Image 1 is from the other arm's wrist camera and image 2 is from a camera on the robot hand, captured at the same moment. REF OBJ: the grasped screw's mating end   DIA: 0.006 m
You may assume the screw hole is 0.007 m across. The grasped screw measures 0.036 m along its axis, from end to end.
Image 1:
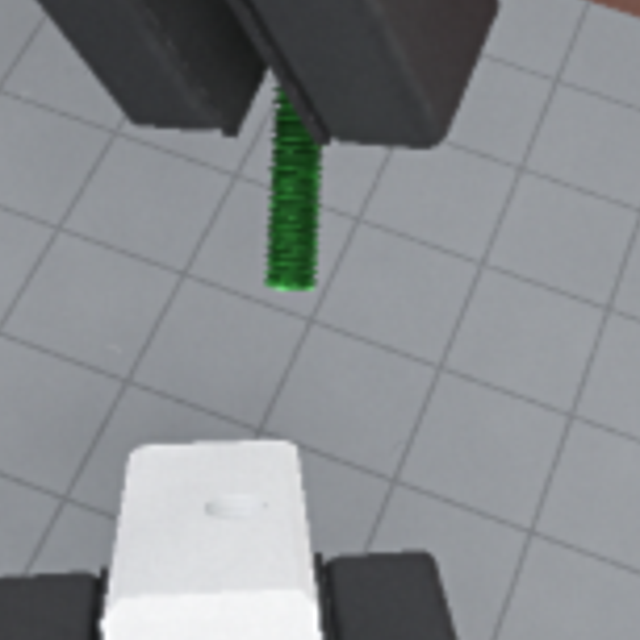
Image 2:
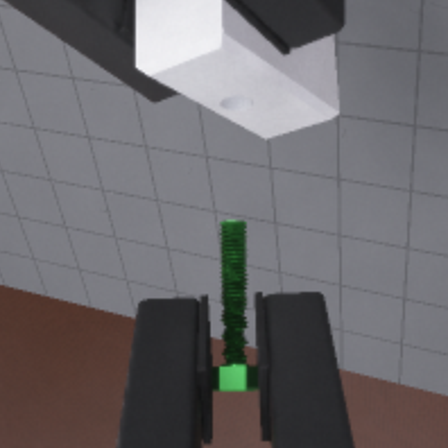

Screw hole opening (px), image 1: (235, 506)
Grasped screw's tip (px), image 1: (290, 286)
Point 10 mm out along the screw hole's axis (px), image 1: (231, 422)
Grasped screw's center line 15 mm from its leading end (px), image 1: (297, 146)
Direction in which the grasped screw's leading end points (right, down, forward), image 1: [-0.06, 0.94, 0.32]
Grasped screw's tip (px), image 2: (233, 222)
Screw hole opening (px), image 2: (237, 103)
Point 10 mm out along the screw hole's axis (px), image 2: (239, 147)
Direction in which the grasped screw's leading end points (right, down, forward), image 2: [-0.02, -0.99, 0.14]
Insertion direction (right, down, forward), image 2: [-0.05, -0.97, 0.25]
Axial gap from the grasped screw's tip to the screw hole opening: 23.2 mm
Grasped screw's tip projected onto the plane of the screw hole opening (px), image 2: (229, 122)
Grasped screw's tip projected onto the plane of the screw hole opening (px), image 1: (296, 479)
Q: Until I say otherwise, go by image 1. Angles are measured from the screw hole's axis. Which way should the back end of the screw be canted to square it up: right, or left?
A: It should be canted left.
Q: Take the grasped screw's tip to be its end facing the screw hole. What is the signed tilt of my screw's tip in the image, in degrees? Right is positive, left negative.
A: -5°
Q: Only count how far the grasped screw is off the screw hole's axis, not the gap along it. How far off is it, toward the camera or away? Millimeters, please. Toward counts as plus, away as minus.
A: -7.0 mm
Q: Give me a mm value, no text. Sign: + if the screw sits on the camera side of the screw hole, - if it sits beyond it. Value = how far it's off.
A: -7.0
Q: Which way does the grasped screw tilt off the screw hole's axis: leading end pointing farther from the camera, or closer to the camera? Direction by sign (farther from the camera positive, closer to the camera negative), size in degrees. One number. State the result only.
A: -4
